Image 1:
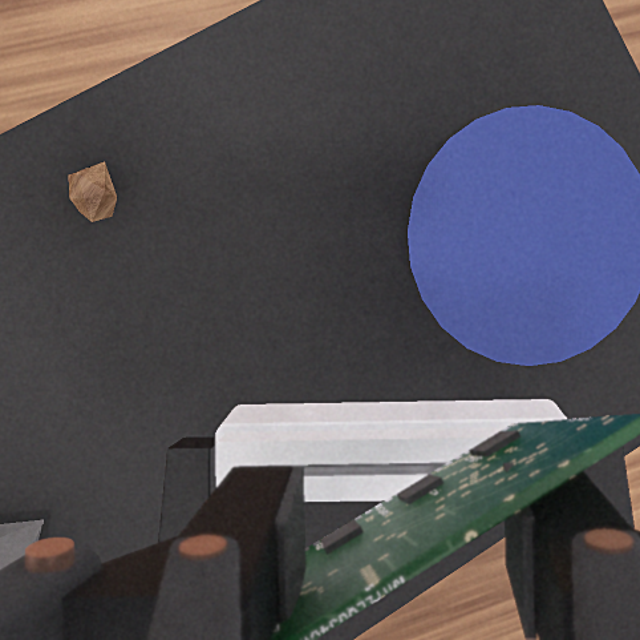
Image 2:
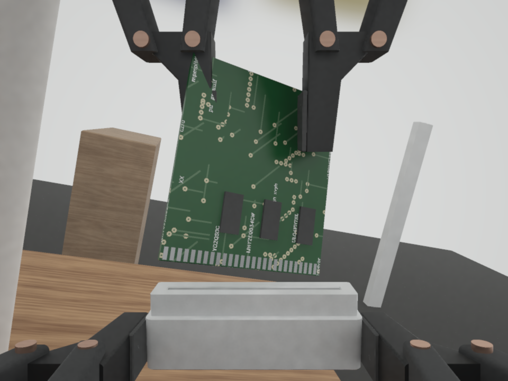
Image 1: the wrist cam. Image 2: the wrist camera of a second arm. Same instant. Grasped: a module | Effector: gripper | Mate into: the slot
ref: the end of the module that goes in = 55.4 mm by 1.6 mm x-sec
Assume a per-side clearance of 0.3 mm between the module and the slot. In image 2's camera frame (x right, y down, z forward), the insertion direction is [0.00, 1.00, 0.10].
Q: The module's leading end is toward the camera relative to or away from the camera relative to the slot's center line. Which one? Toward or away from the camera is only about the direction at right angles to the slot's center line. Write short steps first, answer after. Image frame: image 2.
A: Image 2: leading end at [246, 268], slot at [253, 288]
Image 1: leading end at [381, 508], slot at [393, 469]
Let g be the gap along the axis, d the offset away from image 2's camera, and s the offset to the right in image 2
s ≈ -2.3 mm
In image 2 it looks 5.8 mm out along the axis: 0.93 g + 0.35 d = 5.8
In image 1 it looks 6.4 mm out along the axis: 0.28 g - 0.96 d - 0.04 s = 6.4
Solving: g = 7.8 mm, d = -4.3 mm
Final answer: Toward
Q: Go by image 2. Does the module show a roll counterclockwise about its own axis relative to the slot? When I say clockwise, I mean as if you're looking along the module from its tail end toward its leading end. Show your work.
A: Across its leading end, its midline runs from [161, 260] to [315, 275]
Matched to the slot, that would run from [160, 257] to [332, 280]
So it's rolled about 27° counterclockwise
Final answer: Yes
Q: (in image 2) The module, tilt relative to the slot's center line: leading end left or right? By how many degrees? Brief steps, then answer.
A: Leading end at [246, 268]
50 mm back along its center line: [266, 116]
If it were straight, that would be at [246, 105]
The difference has a component of 20.6 px right
At about 3.17 px/mm, that's 20.6 / 3.17 = 6.5 mm
Its tail end leans asin(6.5 / 50) = 7° that way, so its leading end points left
Final answer: 7° left
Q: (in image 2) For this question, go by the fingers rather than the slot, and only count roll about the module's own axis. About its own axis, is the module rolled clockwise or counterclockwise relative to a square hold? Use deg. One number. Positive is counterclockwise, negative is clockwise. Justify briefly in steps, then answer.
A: Across its leading end, its midline runs from [161, 260] to [315, 275]
Square in the fingers, that would run from [161, 257] to [332, 280]
So it's rolled about 28° counterclockwise
Final answer: 28
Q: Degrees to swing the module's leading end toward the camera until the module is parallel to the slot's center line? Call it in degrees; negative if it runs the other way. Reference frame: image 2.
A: -14
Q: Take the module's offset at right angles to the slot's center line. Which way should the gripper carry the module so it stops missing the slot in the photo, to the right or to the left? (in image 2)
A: It should carry it to the right.
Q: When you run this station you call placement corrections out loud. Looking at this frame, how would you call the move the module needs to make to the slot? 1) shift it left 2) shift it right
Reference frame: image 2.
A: 2
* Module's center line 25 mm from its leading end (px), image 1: [398, 520]
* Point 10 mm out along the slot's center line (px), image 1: [393, 487]
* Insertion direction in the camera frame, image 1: [0.02, 0.04, 1.00]
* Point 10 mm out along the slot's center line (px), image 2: [253, 258]
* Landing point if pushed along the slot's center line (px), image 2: [246, 293]
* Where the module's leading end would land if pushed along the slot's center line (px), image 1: [381, 493]
